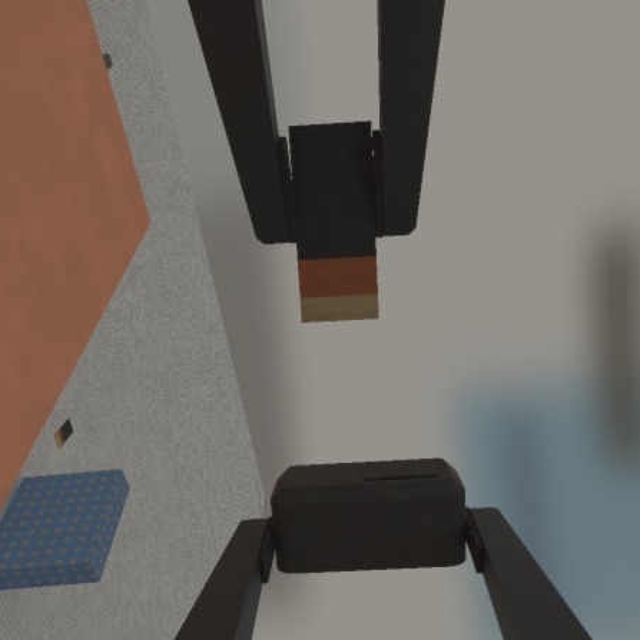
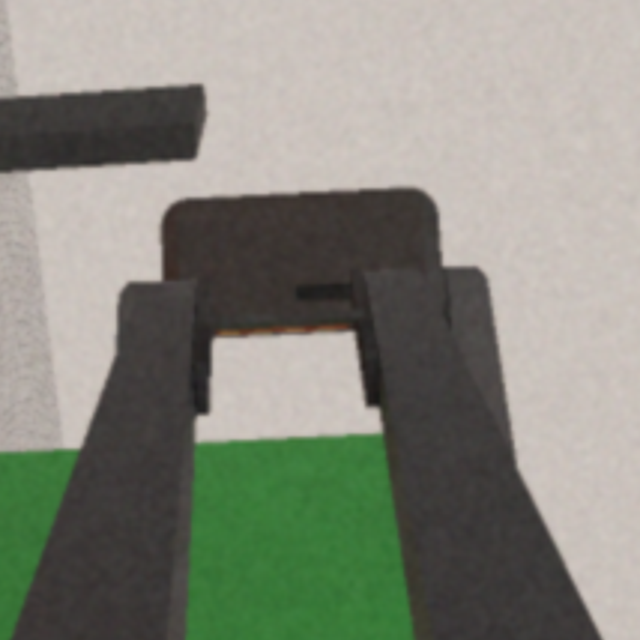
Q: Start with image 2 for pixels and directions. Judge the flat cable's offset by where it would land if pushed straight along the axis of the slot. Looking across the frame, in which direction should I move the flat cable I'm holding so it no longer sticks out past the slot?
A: To the right.
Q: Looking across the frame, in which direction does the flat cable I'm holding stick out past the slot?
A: To the left.
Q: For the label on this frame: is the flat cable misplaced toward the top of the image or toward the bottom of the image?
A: Bottom
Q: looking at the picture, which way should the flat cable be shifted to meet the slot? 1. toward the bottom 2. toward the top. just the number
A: 2
